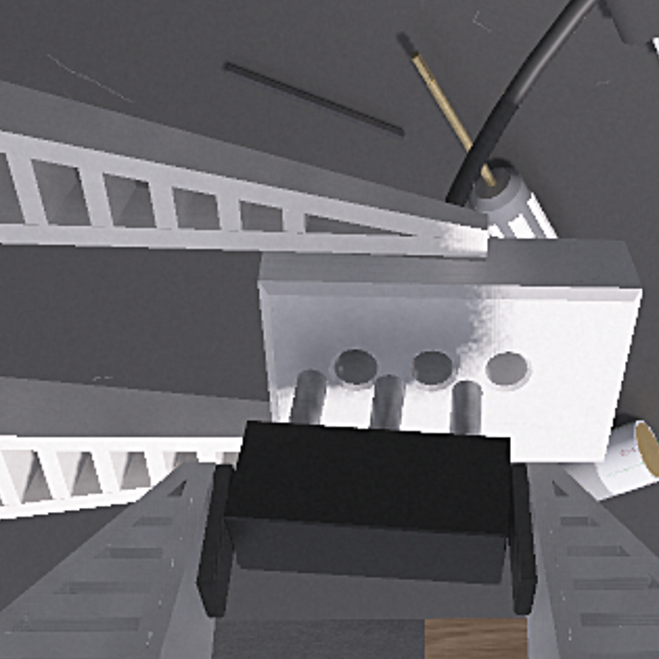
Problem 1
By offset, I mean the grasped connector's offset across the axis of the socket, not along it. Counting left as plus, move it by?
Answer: -7 mm

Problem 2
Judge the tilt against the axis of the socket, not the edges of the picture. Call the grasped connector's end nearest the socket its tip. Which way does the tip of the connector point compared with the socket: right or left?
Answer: Right

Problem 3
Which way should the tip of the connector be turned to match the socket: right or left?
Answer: Left

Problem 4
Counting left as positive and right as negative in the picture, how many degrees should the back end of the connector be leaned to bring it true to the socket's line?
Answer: -7°

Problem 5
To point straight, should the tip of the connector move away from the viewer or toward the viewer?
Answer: away

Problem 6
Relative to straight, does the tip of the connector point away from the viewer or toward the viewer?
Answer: toward
